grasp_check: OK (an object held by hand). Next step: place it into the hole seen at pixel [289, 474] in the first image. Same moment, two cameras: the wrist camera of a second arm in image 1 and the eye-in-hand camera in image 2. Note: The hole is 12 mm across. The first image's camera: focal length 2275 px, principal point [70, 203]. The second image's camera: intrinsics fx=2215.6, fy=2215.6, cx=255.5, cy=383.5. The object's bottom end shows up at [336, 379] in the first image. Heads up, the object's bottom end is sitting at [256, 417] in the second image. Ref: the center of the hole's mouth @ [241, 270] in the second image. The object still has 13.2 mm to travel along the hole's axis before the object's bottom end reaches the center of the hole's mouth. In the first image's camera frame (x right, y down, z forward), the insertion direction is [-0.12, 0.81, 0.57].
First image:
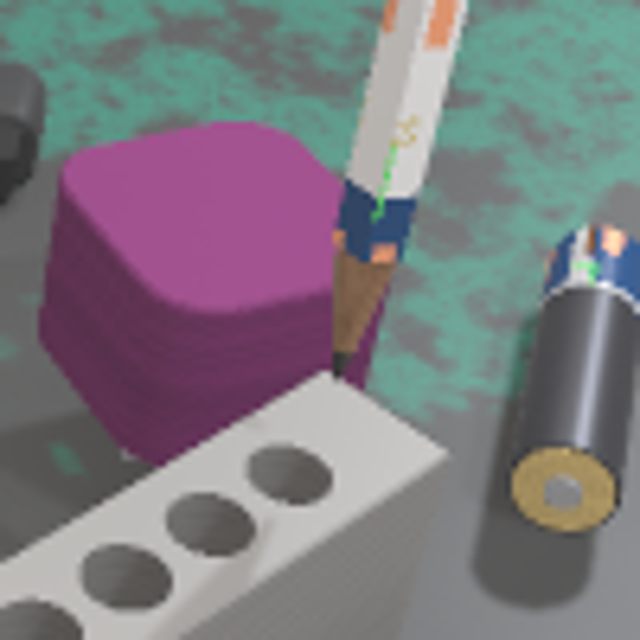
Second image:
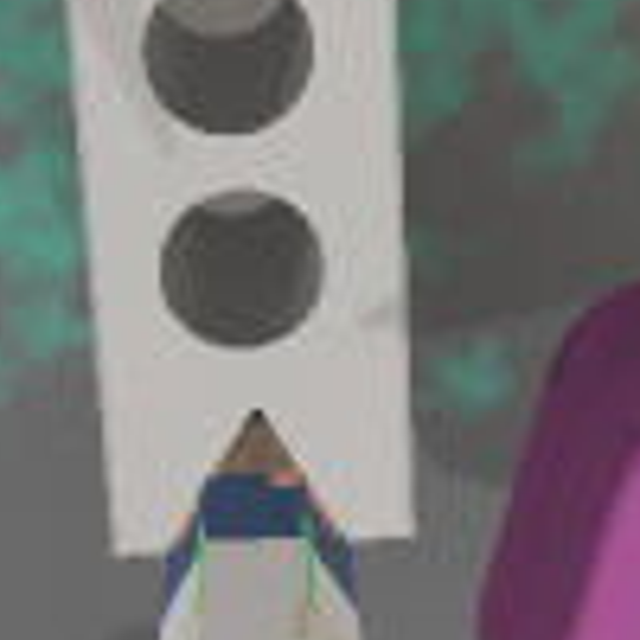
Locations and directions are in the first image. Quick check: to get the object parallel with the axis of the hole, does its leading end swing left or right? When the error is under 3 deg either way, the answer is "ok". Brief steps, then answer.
Leading end at [336, 379]
50 mm back along its center line: [411, 68]
If it were straight, that would be at [413, 59]
The difference has a component of 0.2 px left
At about 8.42 px/mm, that's 0.2 / 8.42 = 0.0 mm
Its back end leans asin(0.0 / 50) = 0° that way
Final answer: ok
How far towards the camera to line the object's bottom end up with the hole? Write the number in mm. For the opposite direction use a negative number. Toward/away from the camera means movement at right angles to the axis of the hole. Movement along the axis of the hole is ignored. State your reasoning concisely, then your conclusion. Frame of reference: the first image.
The first image: leading end at [336, 379], hole at [289, 474]
The second image: leading end at [256, 417], hole at [241, 270]
Let g be the gap along the axis, d the offset away from the first image's camera, and s the offset to the right in the first image
s ≈ 3.1 mm
In the first image it looks 13.7 mm out along the axis: 0.76 g + 0.65 d = 13.7
In the second image it looks 9.9 mm out along the axis: 0.29 g + 0.83 d + 0.49 s = 9.9
Solving: g = 13.4 mm, d = 5.4 mm
Final answer: 5.4
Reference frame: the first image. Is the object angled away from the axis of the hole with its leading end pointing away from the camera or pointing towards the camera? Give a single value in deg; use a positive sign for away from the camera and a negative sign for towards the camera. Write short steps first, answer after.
Leading end at [336, 379]
50 mm back along its center line: [411, 68]
If it were straight, that would be at [413, 59]
The difference has a component of 9.4 px towards the camera
At about 4.15 px/mm, that's 9.4 / 4.15 = 2.3 mm
Its back end leans asin(2.3 / 50) = 3° that way, so its leading end points away from the camera
Final answer: 3
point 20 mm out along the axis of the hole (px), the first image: [316, 359]
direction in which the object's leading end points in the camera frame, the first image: [-0.11, 0.79, 0.61]
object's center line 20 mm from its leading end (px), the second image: [257, 523]
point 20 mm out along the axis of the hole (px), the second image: [249, 360]
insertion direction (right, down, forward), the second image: [-0.03, -0.33, 0.94]
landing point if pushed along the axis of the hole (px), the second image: [250, 353]
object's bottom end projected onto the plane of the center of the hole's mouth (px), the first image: [318, 454]
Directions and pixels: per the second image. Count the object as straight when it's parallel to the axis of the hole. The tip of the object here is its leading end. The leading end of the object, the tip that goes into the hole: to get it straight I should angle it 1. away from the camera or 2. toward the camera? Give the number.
2
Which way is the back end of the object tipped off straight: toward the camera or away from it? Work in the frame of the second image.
The back end is tipped toward the camera.
